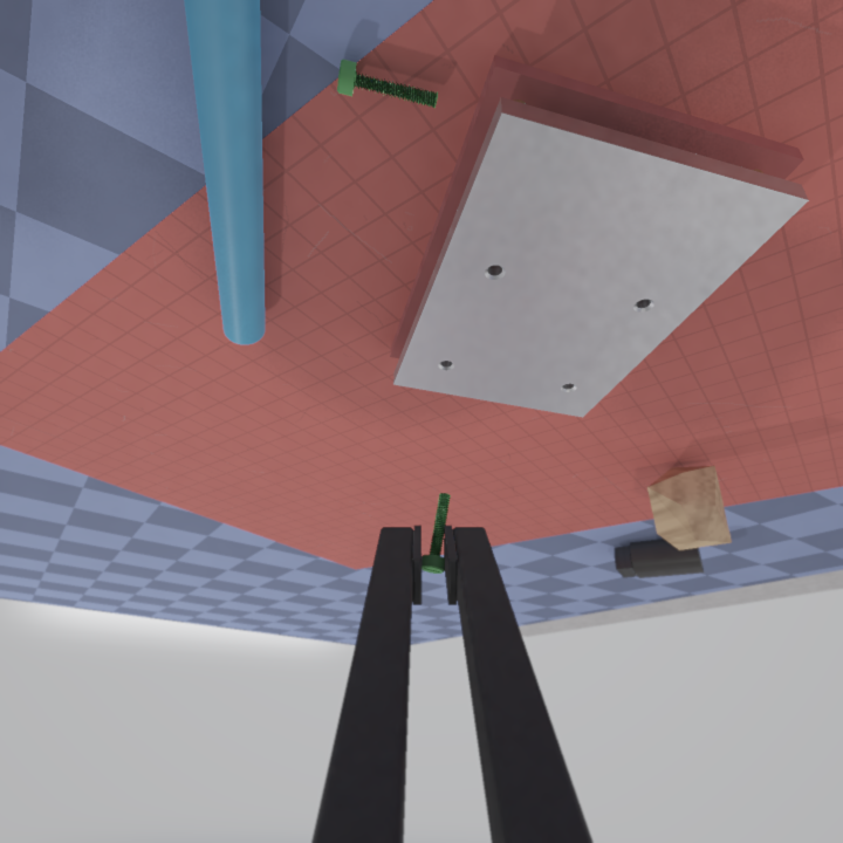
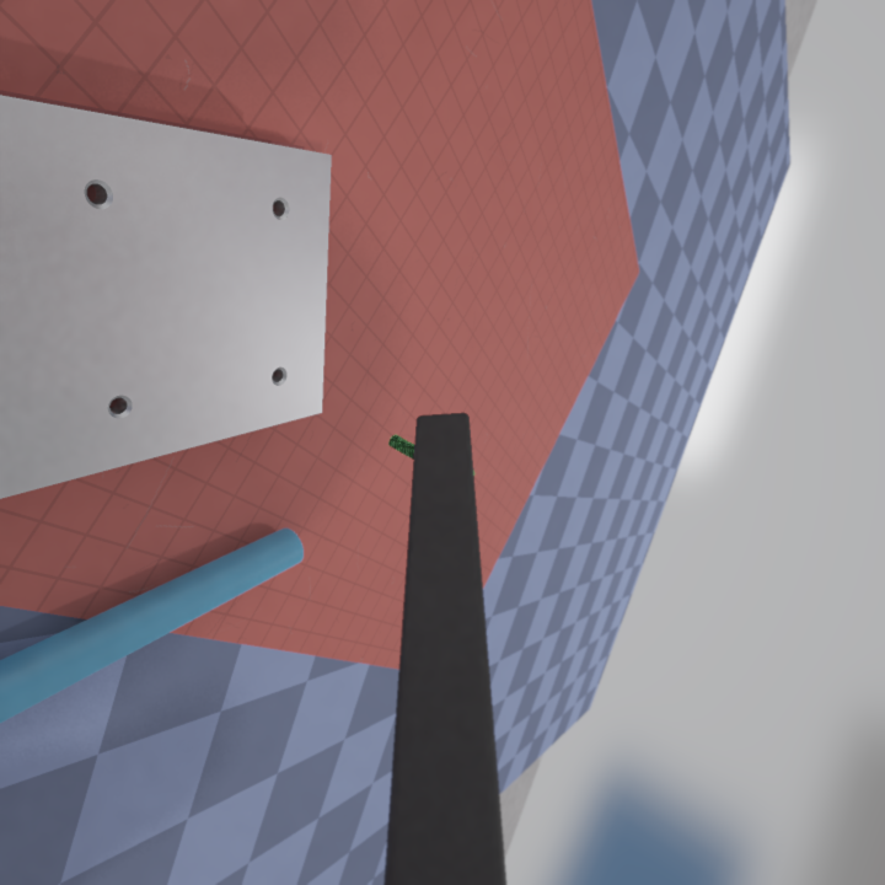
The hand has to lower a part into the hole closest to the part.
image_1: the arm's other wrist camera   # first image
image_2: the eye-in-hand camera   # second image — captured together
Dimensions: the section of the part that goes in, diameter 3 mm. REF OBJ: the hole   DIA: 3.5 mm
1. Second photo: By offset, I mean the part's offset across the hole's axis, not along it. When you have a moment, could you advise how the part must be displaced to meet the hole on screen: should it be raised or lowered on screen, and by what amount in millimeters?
Raised, 4.0 mm
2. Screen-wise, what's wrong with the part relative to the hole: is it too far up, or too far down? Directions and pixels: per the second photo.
It's too far down on the screen.
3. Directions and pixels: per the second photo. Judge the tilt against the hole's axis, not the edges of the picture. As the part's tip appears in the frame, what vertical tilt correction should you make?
Tip tilted down
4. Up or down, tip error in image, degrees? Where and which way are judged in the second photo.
Up 6°
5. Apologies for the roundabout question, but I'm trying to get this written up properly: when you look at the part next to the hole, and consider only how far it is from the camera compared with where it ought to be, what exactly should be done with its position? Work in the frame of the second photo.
Move it farther from the camera
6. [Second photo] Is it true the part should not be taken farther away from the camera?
No
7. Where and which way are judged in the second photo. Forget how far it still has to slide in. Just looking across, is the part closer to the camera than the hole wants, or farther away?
closer
